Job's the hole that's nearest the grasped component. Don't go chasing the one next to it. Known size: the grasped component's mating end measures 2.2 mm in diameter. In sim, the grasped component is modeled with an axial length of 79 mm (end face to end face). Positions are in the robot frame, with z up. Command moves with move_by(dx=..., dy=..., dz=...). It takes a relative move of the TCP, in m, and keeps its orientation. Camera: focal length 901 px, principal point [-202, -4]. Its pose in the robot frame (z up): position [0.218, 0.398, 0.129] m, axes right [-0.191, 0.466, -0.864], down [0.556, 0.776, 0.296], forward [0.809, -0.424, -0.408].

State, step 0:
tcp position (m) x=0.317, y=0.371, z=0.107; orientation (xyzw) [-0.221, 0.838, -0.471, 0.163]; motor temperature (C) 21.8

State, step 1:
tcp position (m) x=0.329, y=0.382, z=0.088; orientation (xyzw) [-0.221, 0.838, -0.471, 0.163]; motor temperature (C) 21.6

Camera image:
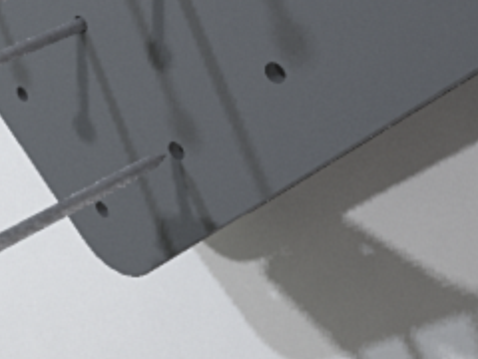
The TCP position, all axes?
x=0.329, y=0.382, z=0.088

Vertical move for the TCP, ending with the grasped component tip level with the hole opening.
move_by(dx=0.000, dy=0.000, dz=-0.002)

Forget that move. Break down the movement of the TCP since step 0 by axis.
x=0.012, y=0.011, z=-0.019

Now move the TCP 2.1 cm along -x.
move_by(dx=-0.021, dy=0.000, dz=0.000)

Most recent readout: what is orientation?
[-0.221, 0.838, -0.471, 0.163]
